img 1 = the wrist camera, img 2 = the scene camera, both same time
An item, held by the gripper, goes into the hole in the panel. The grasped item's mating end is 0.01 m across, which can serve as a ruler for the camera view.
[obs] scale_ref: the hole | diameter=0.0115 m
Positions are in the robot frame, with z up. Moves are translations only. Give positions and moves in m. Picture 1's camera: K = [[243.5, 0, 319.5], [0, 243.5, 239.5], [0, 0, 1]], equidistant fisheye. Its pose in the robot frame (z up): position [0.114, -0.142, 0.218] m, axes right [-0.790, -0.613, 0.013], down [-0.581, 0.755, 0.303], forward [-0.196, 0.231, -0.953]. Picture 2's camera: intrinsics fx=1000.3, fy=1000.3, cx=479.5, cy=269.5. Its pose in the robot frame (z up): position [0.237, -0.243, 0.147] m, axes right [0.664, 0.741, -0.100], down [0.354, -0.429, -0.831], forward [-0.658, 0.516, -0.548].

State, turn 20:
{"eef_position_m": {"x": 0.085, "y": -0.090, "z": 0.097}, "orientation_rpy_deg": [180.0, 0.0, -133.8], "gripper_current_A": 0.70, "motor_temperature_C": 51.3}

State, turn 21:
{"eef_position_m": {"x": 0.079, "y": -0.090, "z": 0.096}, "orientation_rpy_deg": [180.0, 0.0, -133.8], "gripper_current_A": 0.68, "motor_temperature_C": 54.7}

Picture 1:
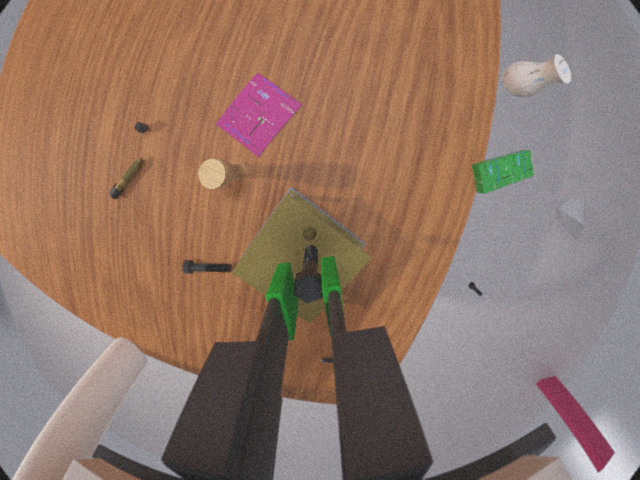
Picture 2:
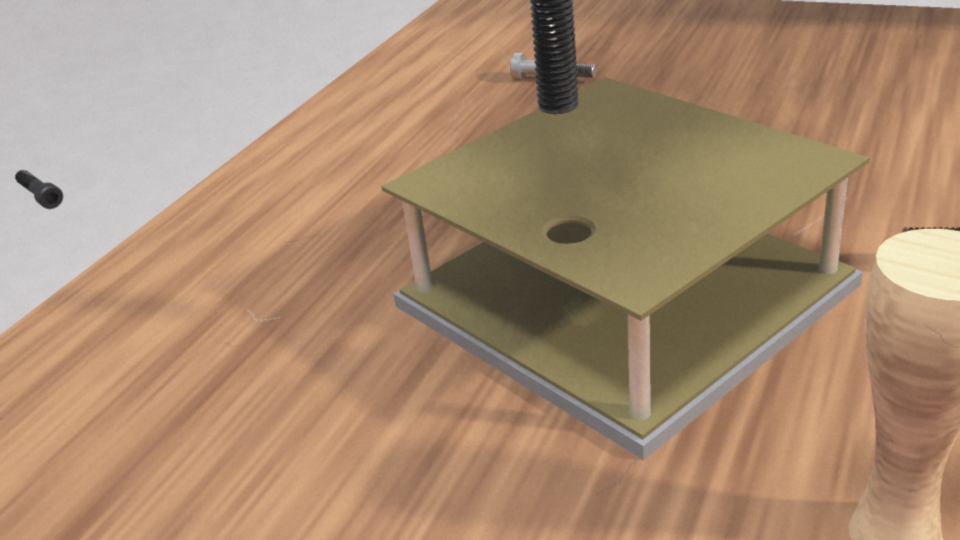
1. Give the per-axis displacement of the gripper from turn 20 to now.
{"x": -0.006, "y": 0.000, "z": -0.001}

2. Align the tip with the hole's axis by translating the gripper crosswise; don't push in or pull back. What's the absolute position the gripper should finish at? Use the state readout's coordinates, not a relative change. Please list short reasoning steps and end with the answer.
Now at {"x": 0.079, "y": -0.090, "z": 0.096}
Move by {"x": 0.003, "y": -0.002, "z": 0.000}
x: 0.079 + 0.003 = 0.082
y: -0.090 - 0.002 = -0.092
z: 0.096 + 0.000 = 0.096
Answer: {"x": 0.082, "y": -0.092, "z": 0.096}

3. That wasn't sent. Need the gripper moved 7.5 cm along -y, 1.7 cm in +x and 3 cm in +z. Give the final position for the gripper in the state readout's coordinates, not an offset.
{"x": 0.096, "y": -0.165, "z": 0.126}
